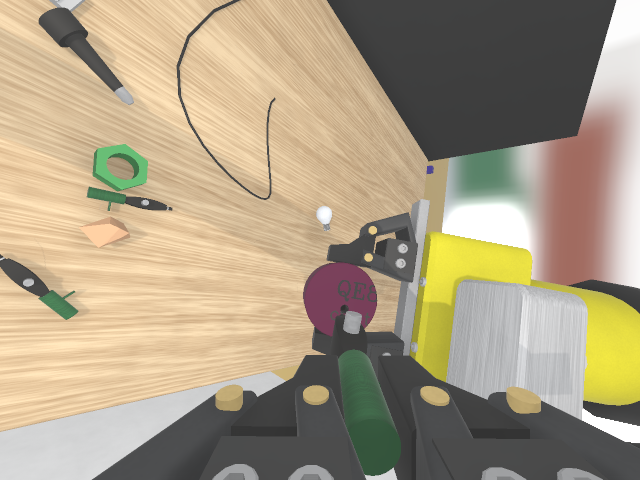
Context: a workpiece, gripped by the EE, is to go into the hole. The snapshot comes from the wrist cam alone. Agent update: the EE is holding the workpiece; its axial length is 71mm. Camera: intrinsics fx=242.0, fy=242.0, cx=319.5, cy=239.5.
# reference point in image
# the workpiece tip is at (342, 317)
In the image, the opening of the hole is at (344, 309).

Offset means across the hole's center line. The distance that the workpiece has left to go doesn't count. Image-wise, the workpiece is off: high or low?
Low
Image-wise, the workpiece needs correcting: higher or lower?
Higher
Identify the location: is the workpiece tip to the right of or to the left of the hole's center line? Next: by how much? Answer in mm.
left, 4 mm
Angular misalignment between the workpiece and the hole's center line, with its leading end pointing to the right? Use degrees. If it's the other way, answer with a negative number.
7
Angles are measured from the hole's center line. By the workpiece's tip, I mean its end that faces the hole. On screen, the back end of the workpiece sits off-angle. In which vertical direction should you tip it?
Up
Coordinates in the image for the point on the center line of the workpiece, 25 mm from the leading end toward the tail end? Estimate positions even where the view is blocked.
(347, 340)
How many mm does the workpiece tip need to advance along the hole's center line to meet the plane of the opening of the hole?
11 mm
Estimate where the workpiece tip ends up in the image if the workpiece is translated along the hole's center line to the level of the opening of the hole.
(337, 313)
